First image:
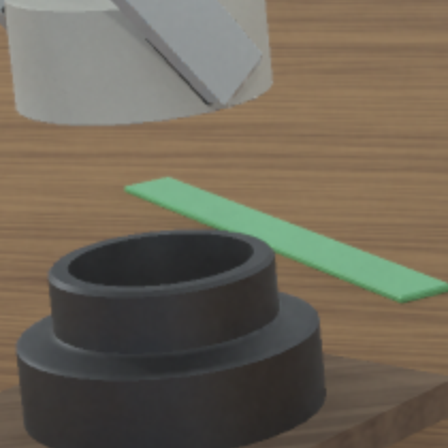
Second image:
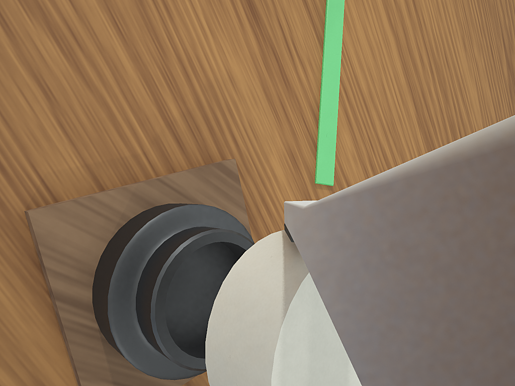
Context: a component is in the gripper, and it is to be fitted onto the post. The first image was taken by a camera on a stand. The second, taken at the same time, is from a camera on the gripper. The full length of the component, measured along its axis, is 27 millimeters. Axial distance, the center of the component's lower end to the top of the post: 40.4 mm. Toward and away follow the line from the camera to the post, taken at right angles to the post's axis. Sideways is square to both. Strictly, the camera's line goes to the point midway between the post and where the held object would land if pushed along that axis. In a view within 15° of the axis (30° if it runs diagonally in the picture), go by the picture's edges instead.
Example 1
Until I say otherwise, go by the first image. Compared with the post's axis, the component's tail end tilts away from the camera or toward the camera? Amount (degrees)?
0 degrees
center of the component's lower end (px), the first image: (144, 95)
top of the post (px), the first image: (160, 259)
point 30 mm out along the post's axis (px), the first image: (148, 137)
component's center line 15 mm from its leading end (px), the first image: (138, 33)
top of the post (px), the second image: (218, 299)
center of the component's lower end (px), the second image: (289, 327)
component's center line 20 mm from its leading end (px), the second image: (340, 347)
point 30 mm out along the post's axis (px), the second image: (268, 318)
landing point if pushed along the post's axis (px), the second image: (218, 299)
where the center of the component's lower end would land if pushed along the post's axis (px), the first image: (160, 259)

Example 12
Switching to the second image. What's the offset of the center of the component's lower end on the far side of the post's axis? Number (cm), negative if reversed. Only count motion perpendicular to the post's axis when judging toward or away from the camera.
0.00
